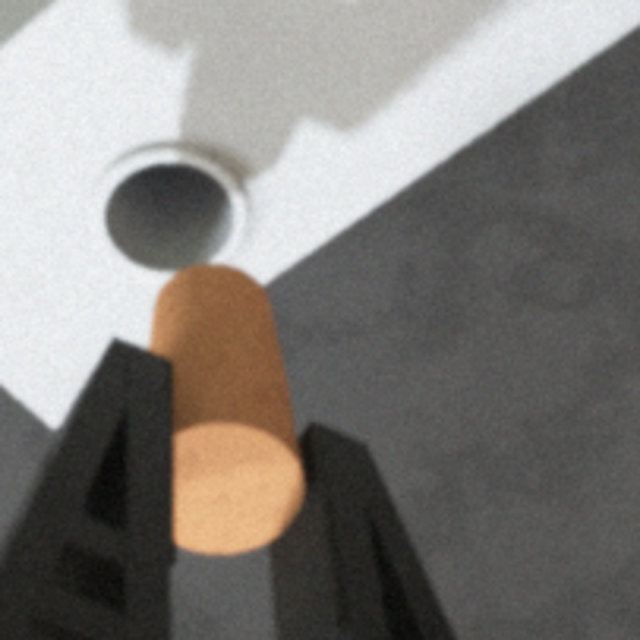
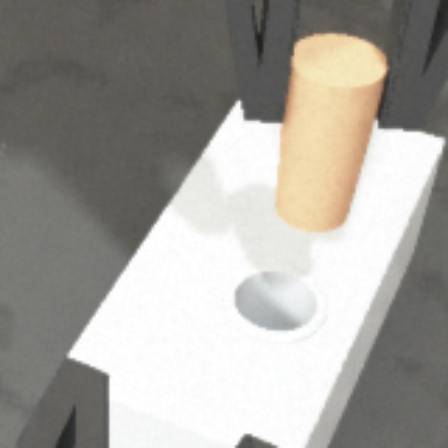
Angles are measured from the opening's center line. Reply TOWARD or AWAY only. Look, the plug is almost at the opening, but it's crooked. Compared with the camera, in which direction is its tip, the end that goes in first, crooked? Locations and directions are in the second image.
TOWARD
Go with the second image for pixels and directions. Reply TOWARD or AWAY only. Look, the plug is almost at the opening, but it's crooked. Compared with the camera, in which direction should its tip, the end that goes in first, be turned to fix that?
AWAY
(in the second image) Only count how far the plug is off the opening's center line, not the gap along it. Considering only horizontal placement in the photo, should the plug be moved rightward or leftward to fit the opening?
It should be moved leftward.
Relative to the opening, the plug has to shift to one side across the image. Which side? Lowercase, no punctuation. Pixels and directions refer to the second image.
left
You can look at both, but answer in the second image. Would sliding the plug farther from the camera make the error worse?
Yes
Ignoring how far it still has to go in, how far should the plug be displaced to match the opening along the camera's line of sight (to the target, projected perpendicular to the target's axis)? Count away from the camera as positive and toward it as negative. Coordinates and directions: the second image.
-3.0 mm
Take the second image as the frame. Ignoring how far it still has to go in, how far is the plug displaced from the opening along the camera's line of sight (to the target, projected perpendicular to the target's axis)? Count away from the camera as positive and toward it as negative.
+3.0 mm
